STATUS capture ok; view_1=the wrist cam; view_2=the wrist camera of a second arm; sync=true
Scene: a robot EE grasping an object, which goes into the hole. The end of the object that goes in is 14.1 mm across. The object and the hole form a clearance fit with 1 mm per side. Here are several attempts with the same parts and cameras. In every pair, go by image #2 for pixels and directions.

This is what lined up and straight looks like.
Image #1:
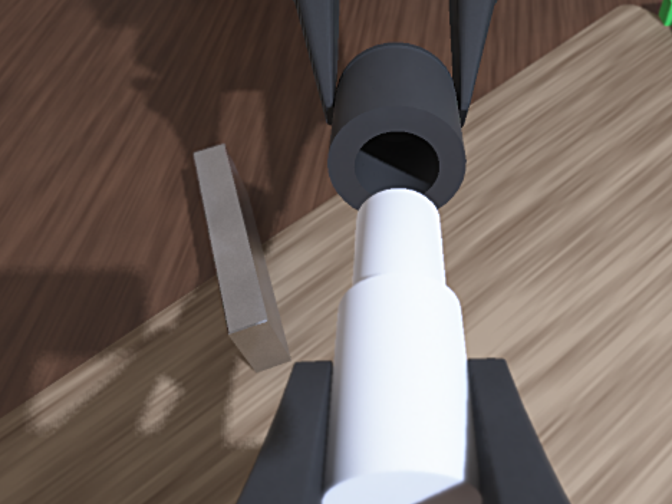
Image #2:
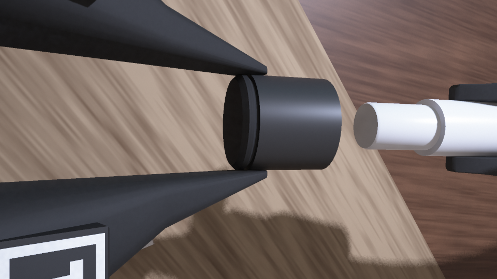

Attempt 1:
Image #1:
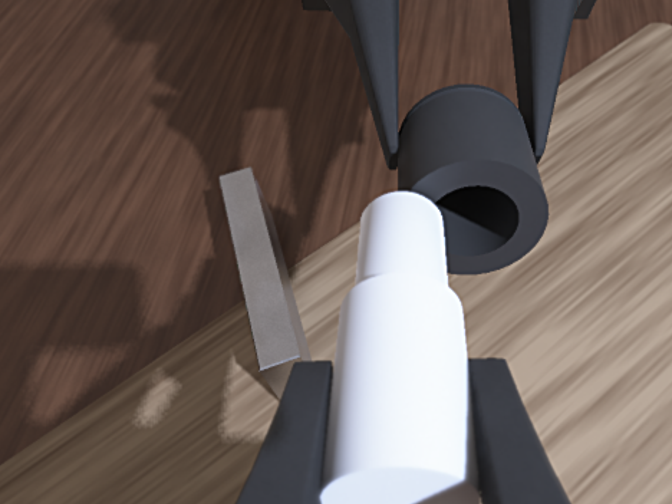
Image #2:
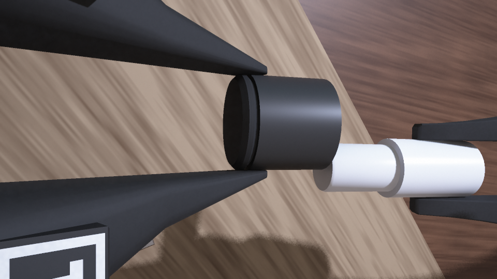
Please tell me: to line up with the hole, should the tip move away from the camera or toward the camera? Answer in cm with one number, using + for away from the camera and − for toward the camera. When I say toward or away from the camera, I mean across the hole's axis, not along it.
0.02

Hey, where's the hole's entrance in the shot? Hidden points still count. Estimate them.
(319, 124)

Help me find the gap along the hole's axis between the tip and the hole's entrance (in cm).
0.08 cm

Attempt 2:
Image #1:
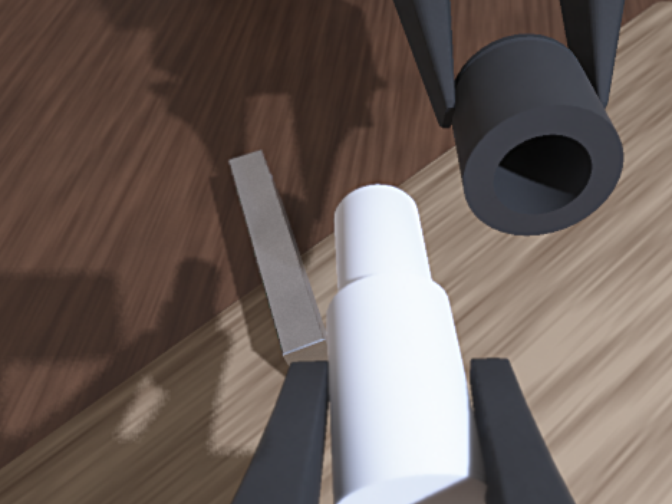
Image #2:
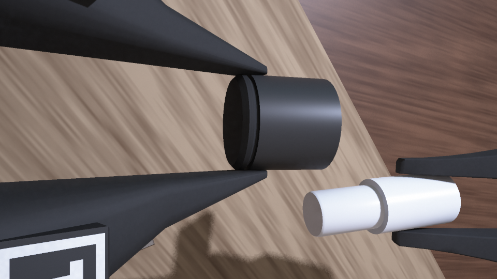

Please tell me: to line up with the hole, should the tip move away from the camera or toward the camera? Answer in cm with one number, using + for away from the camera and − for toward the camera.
-0.92

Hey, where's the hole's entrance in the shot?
(319, 124)

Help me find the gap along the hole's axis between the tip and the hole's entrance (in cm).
0.14 cm

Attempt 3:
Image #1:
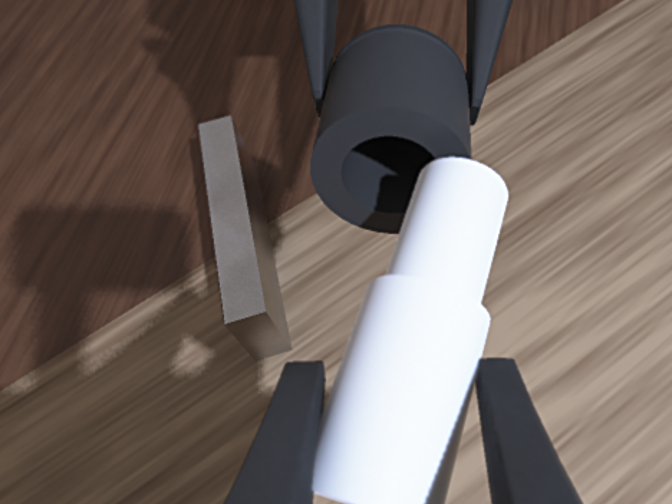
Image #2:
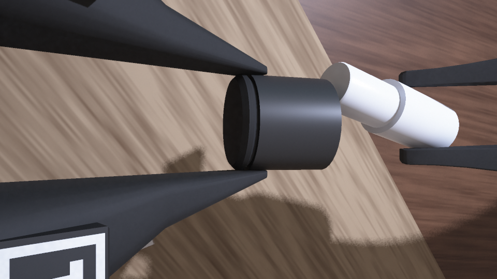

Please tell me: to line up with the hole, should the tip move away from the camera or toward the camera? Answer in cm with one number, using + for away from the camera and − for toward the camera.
0.06

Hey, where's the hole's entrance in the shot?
(319, 124)

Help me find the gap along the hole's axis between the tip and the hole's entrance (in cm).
0.30 cm

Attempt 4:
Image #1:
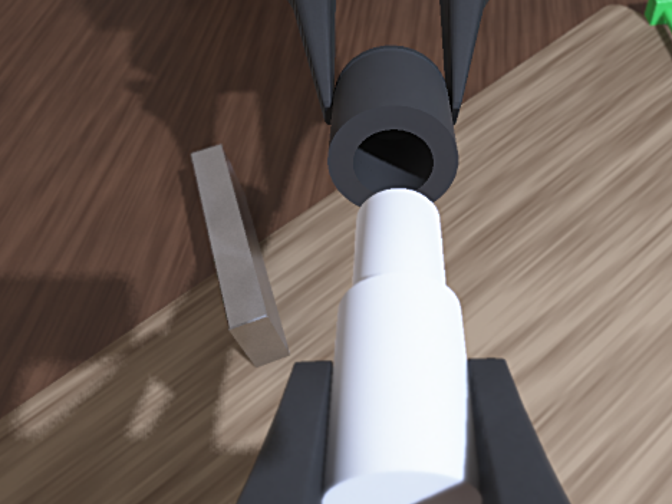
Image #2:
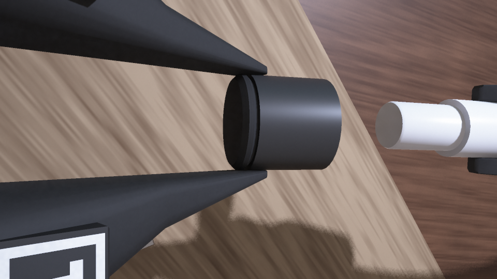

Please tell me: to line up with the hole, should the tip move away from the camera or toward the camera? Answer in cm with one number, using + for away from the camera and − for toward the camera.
0.32

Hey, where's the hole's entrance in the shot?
(319, 124)

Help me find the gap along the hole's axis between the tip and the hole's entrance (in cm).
2.04 cm
